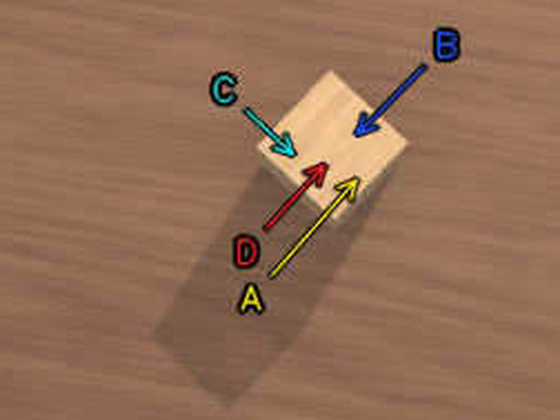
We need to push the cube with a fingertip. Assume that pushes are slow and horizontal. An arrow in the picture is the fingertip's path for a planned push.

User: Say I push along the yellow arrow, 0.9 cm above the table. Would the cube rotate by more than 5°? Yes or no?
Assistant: Yes
